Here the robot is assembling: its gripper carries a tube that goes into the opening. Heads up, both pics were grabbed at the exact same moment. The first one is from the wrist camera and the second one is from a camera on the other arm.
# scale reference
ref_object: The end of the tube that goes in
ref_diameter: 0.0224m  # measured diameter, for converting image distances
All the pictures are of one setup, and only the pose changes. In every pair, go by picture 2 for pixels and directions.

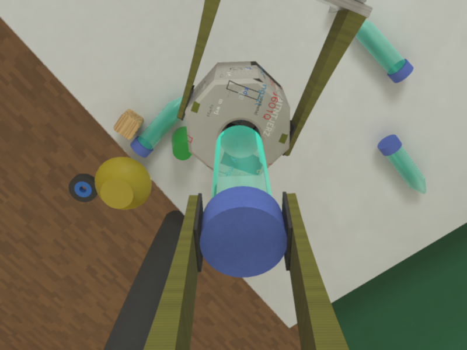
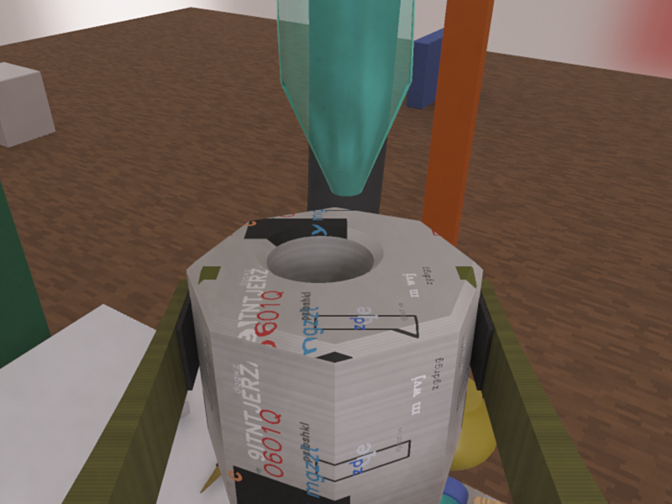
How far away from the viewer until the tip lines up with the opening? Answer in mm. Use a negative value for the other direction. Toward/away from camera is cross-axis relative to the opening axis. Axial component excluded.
11.0

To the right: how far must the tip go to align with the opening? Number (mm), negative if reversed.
-5.4

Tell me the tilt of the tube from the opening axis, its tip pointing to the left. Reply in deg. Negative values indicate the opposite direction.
-1

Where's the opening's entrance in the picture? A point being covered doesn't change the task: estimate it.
(320, 251)

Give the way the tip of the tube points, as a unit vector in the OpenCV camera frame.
[0.02, 0.89, 0.46]

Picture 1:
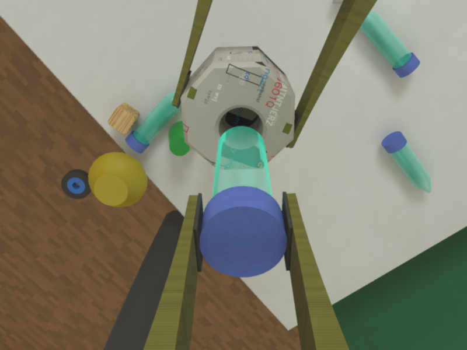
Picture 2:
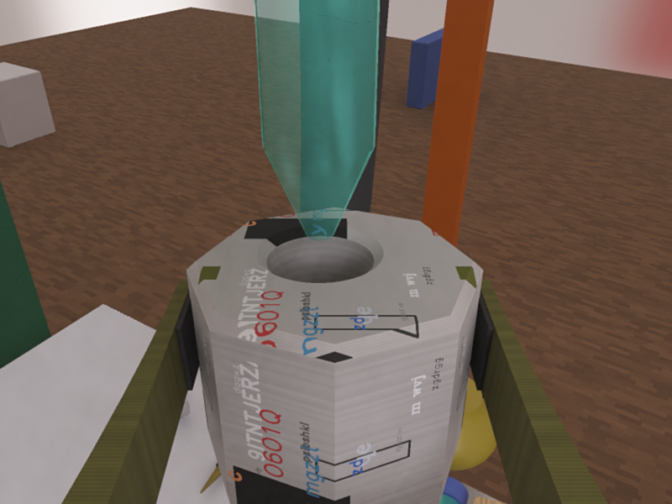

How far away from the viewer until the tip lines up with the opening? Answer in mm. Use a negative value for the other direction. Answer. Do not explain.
0.0

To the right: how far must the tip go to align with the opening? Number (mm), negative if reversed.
0.0

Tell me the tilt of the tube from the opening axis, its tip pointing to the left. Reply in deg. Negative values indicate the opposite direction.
0

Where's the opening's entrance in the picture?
(320, 251)

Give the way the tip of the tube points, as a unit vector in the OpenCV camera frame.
[0.00, 0.89, 0.46]
